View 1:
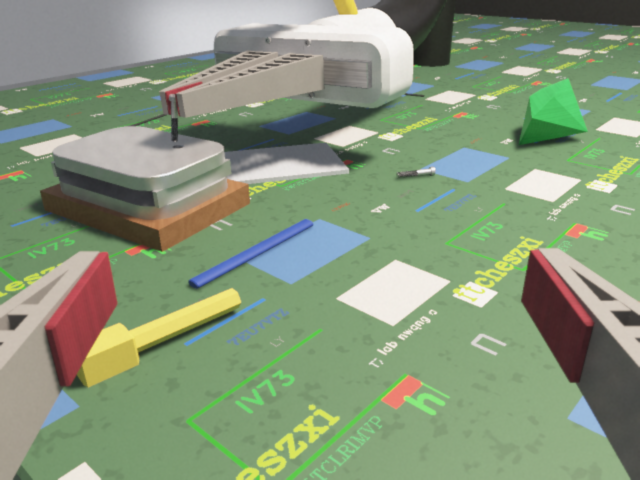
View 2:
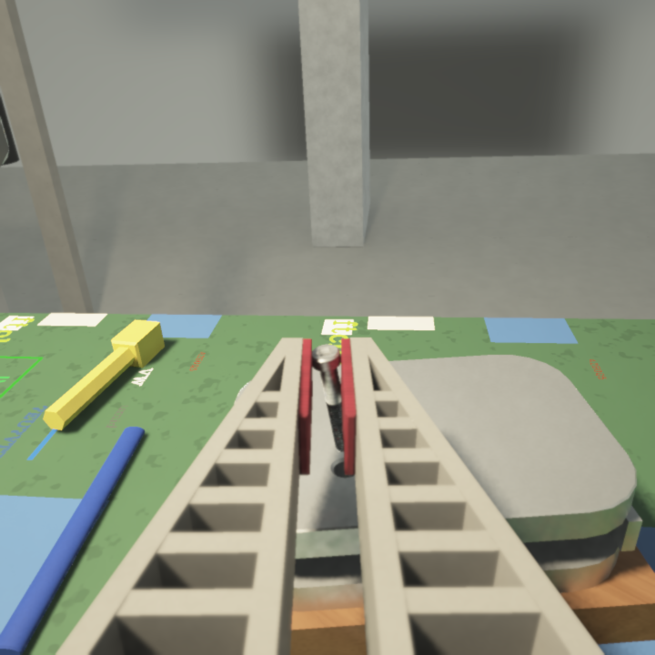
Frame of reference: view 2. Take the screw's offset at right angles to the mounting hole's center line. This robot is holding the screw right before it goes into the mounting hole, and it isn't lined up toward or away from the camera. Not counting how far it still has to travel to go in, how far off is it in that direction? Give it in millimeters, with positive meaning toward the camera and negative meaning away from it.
-2 mm
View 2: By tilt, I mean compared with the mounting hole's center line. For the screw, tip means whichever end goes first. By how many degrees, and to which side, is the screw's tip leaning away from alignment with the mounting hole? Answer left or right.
7 degrees, right
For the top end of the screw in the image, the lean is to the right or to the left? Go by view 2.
left
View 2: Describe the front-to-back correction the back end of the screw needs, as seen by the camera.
Leaning away from the camera
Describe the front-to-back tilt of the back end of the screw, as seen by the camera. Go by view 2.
Leaning toward the camera
